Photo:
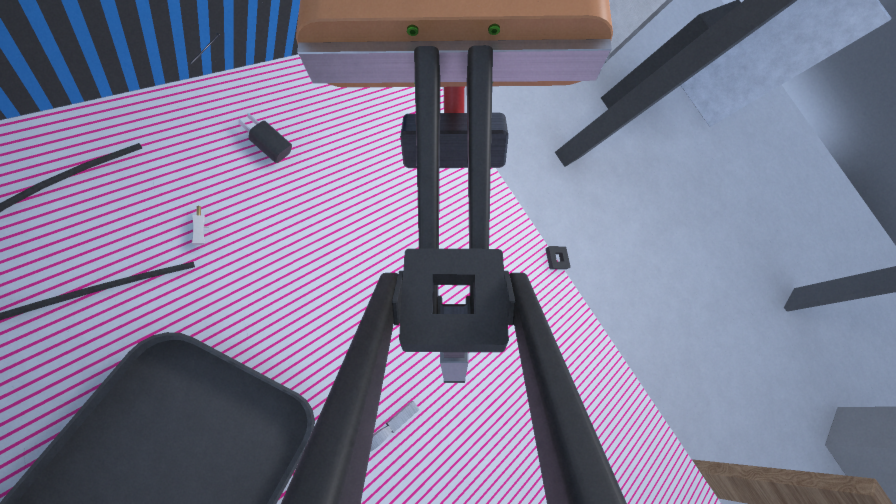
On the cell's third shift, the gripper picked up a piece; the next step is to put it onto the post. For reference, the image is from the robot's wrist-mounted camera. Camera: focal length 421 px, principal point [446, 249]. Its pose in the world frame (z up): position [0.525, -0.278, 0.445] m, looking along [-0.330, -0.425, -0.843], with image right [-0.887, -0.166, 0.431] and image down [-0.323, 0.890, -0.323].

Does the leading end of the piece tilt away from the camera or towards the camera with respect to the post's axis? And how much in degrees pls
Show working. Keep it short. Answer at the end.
Leading end at [453, 303]
10 mm back along its center line: [453, 291]
If it were straight, that would be at [453, 294]
The difference has a component of 3.5 px away from the camera
At about 3.14 px/mm, that's 3.5 / 3.14 = 1.1 mm
Its tail end leans asin(1.1 / 10) = 6° that way, so its leading end points towards the camera
Answer: 6 degrees towards
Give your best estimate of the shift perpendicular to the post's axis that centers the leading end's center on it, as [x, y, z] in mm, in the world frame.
[-0.7, 3.5, 0.2]
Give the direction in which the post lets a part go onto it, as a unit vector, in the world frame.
[-0.45, -0.04, -0.89]
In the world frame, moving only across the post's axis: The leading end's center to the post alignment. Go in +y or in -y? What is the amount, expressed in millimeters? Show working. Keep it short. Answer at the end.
Move right ≈ 0.1 mm, along [-0.88, -0.17, 0.45]
Move away from the camera ≈ -3.5 mm, along [0.17, -0.99, -0.04]
y: 0.1 × -0.17 + -3.5 × -0.99 = 3.4 mm
Answer: 3.4 mm +y
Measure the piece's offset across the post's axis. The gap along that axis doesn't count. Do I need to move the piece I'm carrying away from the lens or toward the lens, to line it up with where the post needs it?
I need to move it toward the lens.
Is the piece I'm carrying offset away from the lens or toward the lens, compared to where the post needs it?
It's offset away from the lens.
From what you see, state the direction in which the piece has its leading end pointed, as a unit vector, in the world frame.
[-0.45, 0.07, -0.89]
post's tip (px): [453, 316]
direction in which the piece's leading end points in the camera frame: [0.00, 0.50, 0.87]
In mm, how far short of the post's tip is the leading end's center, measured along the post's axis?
Can't tell exactly from nearly end-on: roughly 0 to 14 mm. A look from the side would settle it.
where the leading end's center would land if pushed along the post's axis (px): [453, 305]
